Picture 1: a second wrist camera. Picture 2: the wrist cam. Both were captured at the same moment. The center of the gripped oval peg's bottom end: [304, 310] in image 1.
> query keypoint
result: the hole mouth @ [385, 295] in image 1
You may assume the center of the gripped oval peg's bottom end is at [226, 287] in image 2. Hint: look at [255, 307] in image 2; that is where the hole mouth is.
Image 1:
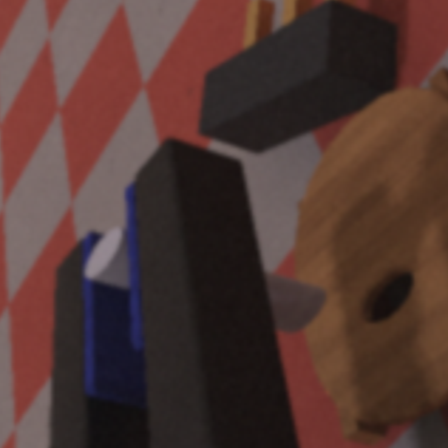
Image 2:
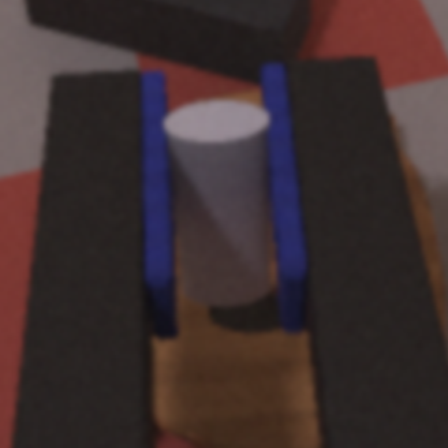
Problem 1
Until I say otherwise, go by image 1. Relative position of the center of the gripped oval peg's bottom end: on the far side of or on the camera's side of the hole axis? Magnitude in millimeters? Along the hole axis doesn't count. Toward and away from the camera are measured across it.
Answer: 0.0 mm
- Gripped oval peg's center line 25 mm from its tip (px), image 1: [130, 260]
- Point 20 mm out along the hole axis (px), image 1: [257, 256]
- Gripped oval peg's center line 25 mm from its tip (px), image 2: [218, 145]
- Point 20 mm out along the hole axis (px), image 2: [251, 208]
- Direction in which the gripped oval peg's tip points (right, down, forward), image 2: [0.07, 0.71, 0.70]
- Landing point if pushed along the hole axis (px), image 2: [230, 340]
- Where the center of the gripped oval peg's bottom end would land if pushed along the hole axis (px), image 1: [377, 331]
